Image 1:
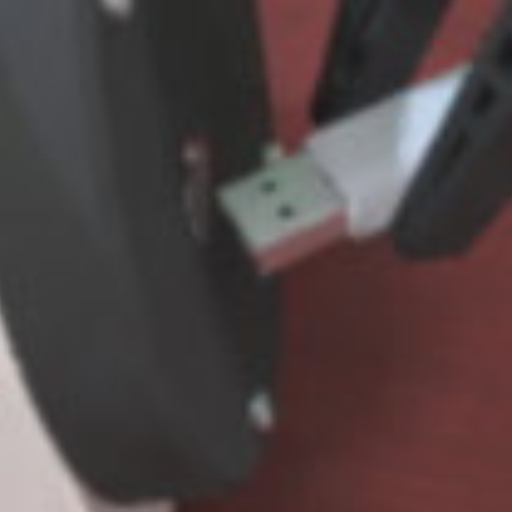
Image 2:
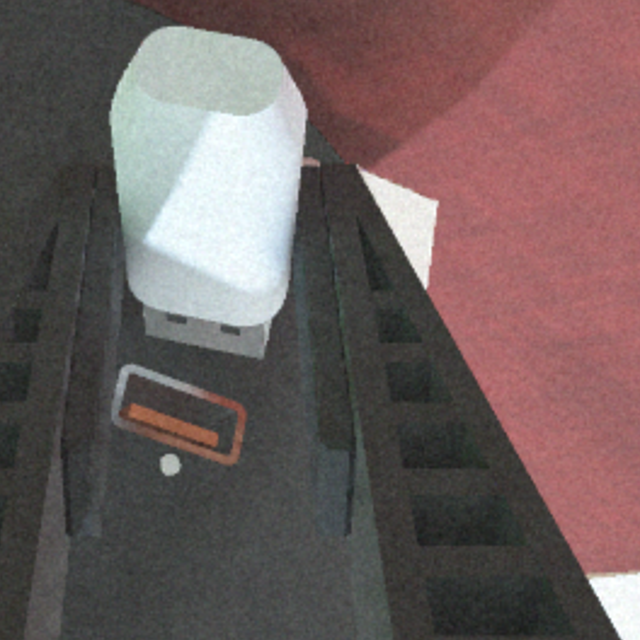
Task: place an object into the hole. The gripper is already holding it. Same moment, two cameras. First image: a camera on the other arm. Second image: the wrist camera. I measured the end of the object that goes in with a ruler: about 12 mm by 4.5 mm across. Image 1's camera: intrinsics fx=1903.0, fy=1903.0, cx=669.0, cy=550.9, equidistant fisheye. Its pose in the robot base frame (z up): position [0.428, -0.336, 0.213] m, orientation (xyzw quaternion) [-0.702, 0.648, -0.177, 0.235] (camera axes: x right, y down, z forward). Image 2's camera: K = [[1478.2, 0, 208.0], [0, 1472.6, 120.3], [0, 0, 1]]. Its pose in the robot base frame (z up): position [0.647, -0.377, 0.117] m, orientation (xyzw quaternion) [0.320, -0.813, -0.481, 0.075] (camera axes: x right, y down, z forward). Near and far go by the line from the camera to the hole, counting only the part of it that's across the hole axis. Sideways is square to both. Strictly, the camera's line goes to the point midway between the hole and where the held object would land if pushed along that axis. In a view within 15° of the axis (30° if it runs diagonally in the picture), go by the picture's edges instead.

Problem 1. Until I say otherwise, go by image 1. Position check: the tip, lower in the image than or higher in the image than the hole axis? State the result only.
Lower
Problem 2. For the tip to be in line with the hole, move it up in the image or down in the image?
Up
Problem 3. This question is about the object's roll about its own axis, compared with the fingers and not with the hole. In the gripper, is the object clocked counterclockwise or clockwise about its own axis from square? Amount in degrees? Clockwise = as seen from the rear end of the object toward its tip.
13° clockwise
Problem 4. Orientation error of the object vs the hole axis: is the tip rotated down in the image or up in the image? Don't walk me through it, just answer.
Down
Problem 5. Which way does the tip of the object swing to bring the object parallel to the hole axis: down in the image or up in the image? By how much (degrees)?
18° up
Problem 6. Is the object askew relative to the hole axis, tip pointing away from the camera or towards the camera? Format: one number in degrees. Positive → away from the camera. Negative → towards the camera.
-19
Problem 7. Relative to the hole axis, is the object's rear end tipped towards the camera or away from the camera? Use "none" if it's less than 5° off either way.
Away
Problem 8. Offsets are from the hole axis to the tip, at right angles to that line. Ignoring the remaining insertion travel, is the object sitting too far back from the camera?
Yes.
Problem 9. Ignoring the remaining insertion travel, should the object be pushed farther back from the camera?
No.
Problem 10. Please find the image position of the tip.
(238, 234)
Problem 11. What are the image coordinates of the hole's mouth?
(199, 185)
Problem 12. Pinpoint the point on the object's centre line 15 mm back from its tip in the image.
(351, 179)
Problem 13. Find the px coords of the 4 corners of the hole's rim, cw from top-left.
(198, 133), (207, 163), (200, 238), (190, 208)
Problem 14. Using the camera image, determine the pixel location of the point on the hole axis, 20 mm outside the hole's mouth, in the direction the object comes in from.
(370, 162)
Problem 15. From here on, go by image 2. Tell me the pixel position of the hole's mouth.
(179, 414)
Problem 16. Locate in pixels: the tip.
(208, 327)
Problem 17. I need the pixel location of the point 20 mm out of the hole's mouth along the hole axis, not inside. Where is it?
(275, 357)
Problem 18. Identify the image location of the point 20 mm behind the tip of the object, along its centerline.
(208, 235)
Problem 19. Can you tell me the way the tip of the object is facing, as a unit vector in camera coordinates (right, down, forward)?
[0.00, 0.53, 0.85]
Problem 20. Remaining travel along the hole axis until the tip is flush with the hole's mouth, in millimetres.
2.7 mm
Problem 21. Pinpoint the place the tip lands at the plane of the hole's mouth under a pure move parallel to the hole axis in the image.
(196, 335)
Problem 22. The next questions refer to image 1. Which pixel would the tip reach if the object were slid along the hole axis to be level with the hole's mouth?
(216, 237)
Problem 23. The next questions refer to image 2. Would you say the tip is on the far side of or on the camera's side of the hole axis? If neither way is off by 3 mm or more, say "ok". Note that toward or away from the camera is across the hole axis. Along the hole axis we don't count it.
Far side
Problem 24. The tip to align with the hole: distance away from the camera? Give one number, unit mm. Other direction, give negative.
-6.5
